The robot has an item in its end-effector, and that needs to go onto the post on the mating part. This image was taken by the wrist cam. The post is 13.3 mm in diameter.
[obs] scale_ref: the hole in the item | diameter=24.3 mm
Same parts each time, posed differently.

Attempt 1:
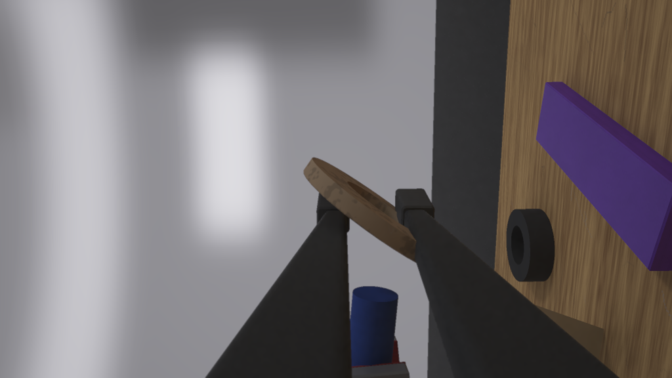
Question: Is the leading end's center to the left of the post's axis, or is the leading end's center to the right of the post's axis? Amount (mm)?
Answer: 2.7 mm left

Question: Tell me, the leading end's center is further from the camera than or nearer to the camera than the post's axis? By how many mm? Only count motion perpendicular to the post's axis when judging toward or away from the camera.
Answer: 0.2 mm further

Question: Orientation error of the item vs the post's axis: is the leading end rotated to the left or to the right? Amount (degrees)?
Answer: 30° left
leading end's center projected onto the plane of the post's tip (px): (366, 292)

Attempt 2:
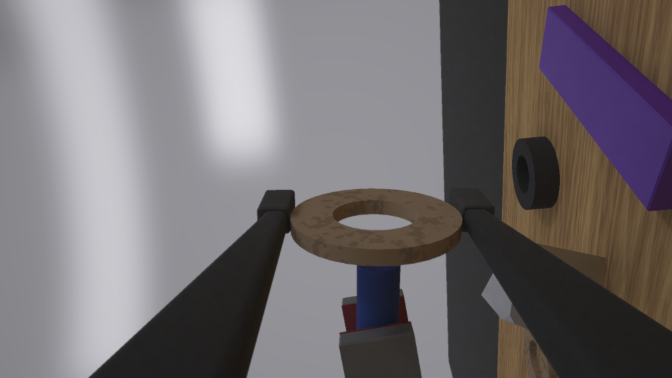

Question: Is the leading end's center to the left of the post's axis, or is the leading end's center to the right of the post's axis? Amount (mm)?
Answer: 1.3 mm left

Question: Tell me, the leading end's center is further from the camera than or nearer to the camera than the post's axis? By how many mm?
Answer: 4.3 mm nearer

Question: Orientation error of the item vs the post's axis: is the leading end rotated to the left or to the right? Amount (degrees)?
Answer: 0°
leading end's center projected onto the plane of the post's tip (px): (374, 267)

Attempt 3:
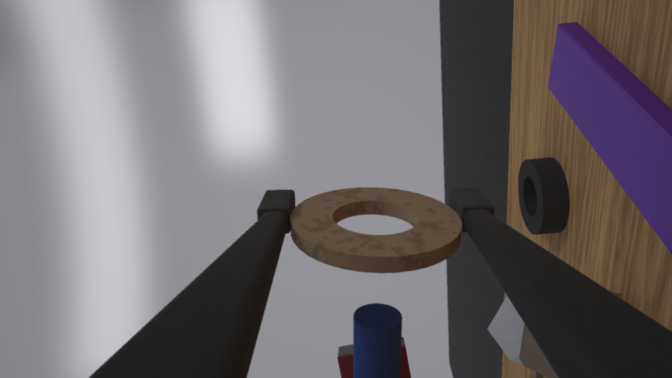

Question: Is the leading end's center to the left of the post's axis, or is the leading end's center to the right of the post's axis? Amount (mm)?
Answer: 1.2 mm left

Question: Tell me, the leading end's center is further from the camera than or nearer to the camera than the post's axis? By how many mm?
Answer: 13.4 mm further

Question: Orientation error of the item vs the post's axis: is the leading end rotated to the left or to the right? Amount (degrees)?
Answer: 1° left
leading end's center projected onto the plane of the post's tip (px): (373, 291)

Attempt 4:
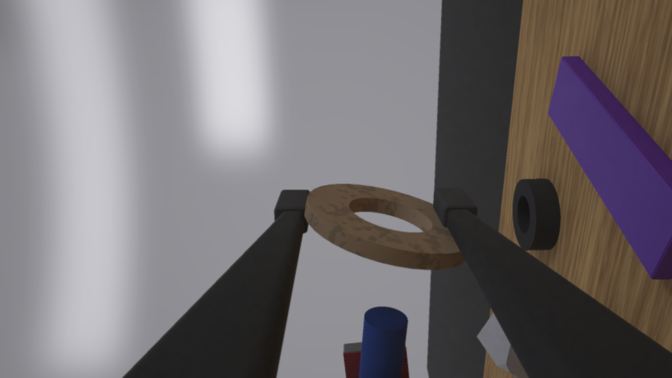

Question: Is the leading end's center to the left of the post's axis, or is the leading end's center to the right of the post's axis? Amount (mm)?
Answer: 2.4 mm left

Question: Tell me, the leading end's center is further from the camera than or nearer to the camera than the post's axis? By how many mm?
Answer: 0.6 mm further

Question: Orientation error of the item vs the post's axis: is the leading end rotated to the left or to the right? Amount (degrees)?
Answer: 9° left
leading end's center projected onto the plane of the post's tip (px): (378, 316)

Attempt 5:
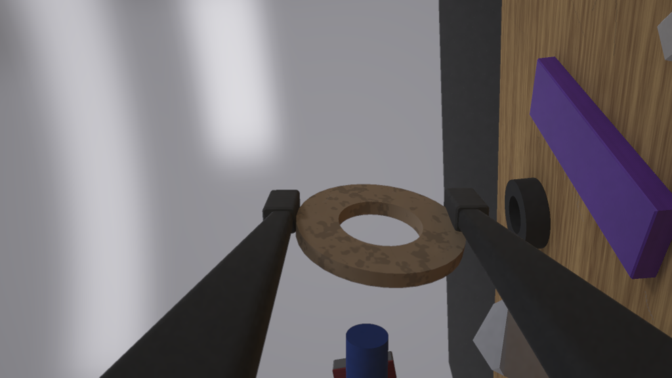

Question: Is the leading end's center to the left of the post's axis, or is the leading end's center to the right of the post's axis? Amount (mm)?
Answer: 3.1 mm right

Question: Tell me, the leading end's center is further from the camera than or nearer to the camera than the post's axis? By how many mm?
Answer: 0.3 mm further

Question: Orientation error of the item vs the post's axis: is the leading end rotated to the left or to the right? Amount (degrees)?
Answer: 6° left
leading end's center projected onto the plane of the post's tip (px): (377, 335)

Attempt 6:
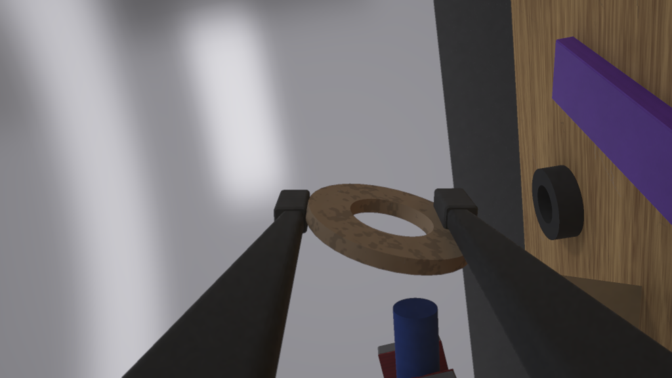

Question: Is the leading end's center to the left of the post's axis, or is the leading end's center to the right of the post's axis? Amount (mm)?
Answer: 6.7 mm left

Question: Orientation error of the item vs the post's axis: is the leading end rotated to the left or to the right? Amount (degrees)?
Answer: 16° left
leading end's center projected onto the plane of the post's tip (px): (392, 308)

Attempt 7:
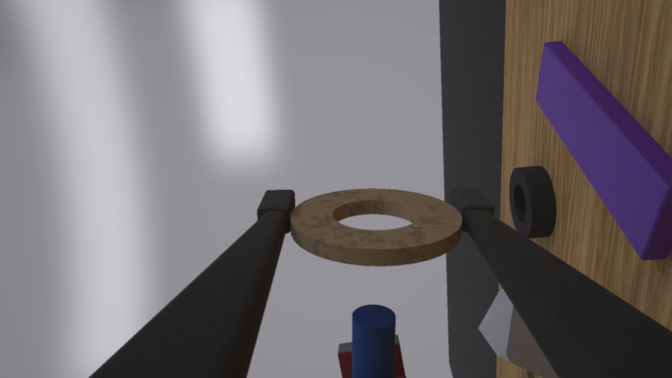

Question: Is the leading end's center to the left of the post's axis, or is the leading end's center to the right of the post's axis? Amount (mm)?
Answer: 0.0 mm

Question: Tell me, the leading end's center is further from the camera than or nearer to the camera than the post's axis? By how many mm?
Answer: 0.0 mm

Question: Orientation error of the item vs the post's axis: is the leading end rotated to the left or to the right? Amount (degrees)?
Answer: 0°
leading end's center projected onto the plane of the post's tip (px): (373, 315)

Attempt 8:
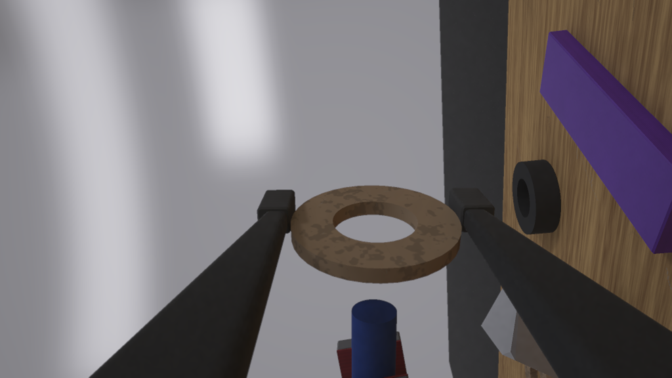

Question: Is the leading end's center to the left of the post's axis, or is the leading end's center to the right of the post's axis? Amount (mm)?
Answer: 0.1 mm left

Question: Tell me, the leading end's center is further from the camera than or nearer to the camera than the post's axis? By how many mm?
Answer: 5.7 mm further

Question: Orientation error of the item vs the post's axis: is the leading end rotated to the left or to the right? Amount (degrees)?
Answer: 1° left
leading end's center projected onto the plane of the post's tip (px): (373, 300)
